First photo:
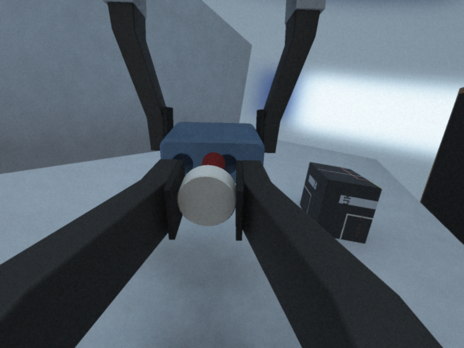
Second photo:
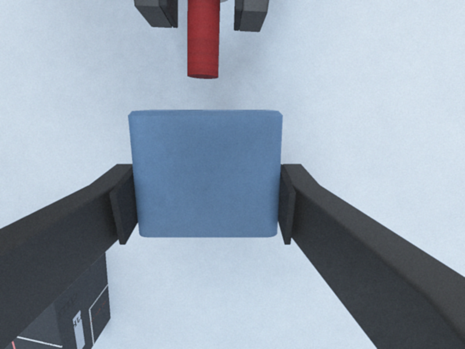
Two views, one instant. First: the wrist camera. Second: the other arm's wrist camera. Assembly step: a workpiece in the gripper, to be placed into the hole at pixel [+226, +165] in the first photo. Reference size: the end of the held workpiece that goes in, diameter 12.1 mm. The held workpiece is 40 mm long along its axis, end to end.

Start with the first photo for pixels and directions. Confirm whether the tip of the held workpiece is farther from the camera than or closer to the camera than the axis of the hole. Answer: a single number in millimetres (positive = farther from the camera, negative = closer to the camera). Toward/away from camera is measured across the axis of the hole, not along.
-5.6
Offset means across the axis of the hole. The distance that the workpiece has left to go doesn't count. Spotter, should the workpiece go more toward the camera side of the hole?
No
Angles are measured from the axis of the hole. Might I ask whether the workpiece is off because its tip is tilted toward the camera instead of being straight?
Yes
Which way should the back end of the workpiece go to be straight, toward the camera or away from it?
Toward the camera, by 3°.
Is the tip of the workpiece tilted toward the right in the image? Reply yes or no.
yes
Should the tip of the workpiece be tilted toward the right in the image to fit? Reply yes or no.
no
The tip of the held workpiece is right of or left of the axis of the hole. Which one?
left
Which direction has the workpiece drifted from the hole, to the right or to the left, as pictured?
It has drifted to the left.
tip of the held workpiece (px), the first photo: (213, 163)
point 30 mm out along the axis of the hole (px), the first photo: (227, 186)
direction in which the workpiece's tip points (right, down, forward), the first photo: [0.01, -0.41, 0.91]
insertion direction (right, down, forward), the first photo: [-0.03, -0.36, 0.93]
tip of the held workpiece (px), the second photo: (202, 76)
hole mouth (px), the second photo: (187, 110)
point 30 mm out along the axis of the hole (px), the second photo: (184, 31)
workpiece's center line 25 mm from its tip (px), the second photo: (203, 5)
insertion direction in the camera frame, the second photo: [0.00, 0.97, 0.25]
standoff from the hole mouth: 12.8 mm
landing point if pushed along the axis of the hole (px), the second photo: (203, 110)
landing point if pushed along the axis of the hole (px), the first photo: (214, 155)
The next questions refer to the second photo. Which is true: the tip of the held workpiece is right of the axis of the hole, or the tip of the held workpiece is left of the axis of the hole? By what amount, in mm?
right, 6.4 mm
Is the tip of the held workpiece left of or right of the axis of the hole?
right
